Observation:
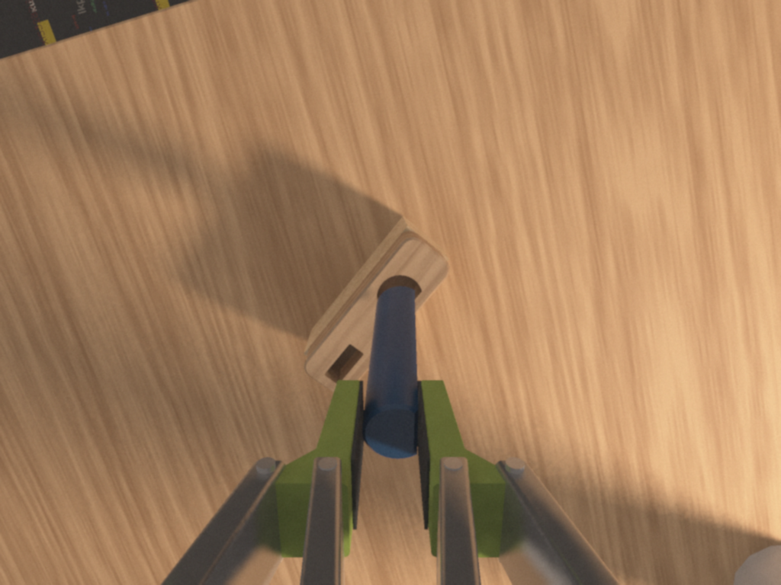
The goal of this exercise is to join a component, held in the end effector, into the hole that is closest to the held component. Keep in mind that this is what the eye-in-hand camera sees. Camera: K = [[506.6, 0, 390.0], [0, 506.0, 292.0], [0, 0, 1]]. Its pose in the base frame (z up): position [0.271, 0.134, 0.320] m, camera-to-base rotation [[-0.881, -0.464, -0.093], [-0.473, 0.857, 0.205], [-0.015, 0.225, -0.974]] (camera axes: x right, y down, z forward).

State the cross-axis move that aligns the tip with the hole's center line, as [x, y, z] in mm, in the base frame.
[-1.0, 0.2, -0.1]
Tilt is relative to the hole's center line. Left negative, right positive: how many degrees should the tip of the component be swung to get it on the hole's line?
-6°
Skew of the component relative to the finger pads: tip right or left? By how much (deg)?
2° right
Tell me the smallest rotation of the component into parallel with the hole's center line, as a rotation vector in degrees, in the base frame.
[11, 2, 1]
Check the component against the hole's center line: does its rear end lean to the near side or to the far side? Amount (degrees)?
10° to the far side
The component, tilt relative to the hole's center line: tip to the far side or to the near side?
near side
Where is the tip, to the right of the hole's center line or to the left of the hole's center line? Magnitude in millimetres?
0.6 mm left
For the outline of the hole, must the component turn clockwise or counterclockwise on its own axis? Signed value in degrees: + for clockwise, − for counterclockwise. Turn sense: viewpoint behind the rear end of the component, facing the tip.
+39
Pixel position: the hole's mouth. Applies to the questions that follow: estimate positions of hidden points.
[399, 297]
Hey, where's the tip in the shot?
[400, 306]
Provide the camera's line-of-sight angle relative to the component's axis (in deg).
28
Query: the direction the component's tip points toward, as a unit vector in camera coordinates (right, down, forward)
[0.03, -0.44, 0.90]
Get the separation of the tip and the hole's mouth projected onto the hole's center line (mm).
18.3
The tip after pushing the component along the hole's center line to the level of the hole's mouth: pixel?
[398, 296]
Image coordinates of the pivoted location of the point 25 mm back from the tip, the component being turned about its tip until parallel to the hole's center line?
[403, 323]
